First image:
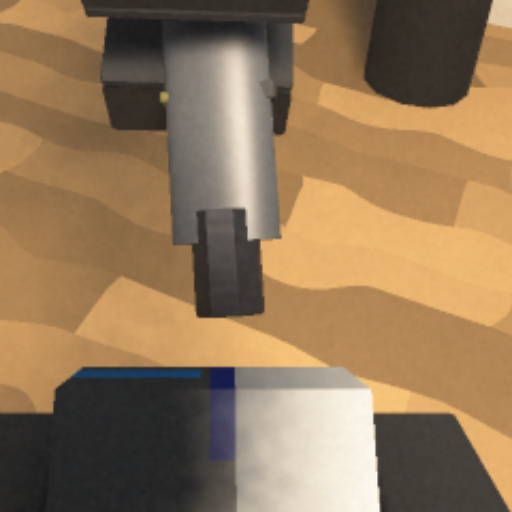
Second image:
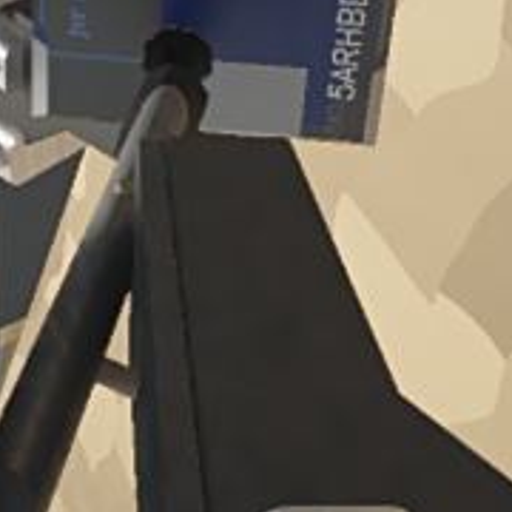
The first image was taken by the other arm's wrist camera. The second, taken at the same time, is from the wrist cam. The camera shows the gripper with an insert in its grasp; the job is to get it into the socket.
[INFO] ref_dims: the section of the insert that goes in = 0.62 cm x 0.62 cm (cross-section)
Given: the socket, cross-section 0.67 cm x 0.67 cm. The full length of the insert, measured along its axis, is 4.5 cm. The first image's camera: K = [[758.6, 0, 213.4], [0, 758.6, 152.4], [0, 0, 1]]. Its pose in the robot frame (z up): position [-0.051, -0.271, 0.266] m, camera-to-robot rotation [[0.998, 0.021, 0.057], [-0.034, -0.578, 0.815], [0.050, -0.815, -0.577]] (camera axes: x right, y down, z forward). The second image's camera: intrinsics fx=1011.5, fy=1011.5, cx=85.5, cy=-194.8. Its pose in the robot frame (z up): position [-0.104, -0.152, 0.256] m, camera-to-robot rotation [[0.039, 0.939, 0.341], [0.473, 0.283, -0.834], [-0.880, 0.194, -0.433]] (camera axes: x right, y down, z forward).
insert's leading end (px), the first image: (230,315)
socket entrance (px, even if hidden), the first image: (231,377)
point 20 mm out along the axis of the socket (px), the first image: (229,172)
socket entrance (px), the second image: (177,58)
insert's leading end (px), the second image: (176,93)
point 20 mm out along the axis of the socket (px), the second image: (170,199)
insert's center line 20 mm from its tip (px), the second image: (119,230)
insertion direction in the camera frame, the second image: [0.11, -0.34, 0.93]
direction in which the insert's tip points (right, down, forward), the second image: [0.30, -0.27, 0.91]
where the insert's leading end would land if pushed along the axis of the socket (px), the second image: (177,58)
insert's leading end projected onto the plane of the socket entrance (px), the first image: (231,377)
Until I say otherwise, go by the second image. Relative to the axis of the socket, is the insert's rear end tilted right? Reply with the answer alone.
no
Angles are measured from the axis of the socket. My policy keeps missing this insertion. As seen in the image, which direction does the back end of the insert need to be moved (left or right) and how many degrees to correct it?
Right, 11.1 degrees
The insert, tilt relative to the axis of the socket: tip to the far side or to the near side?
far side
